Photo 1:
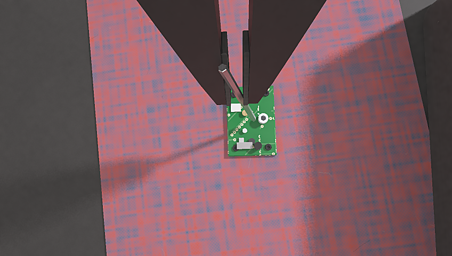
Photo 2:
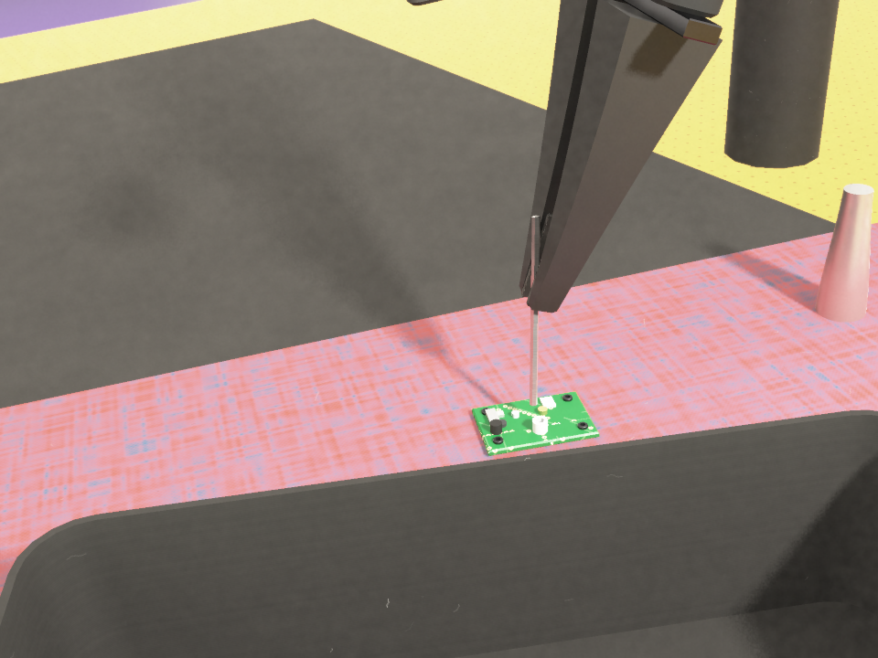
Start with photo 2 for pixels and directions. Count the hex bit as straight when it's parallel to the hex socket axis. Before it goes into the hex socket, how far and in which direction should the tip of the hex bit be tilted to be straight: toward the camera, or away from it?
12° away from the camera
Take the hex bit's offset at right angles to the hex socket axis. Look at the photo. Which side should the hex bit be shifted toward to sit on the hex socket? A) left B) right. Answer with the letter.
B
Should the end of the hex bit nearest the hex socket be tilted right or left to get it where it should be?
right
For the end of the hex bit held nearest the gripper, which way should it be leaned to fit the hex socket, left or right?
left
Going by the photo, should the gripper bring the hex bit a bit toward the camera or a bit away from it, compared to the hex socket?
A bit toward the camera, 6.1 mm.
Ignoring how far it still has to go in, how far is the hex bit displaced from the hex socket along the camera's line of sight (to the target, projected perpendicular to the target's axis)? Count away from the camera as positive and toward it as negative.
+6.1 mm
